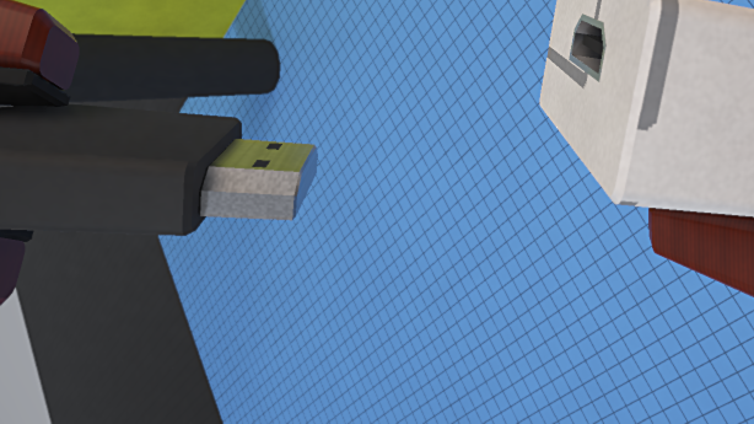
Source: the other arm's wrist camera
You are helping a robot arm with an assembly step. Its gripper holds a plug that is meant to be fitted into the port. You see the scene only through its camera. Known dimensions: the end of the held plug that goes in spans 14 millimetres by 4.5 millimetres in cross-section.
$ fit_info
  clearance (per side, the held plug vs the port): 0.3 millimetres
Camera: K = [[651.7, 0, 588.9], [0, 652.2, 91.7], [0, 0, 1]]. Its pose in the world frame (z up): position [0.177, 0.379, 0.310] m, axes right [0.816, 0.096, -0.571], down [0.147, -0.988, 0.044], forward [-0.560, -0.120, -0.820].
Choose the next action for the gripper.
Shift the plug 19.7 mm toward the top of the picture and 0.7 mm toward the viewer. Then slide it straight in.
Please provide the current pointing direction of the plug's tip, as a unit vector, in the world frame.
[0.65, -0.04, -0.76]
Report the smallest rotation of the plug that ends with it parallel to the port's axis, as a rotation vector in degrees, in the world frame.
[-1, 1, -1]
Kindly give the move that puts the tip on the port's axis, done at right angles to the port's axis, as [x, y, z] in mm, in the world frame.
[-0.9, 19.5, -2.6]
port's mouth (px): [587, 44]
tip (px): [308, 176]
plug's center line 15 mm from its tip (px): [157, 167]
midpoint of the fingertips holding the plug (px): [32, 158]
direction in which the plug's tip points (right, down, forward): [0.96, 0.10, 0.26]
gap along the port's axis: 30.3 mm
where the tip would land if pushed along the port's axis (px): [566, 199]
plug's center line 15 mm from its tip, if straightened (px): [157, 163]
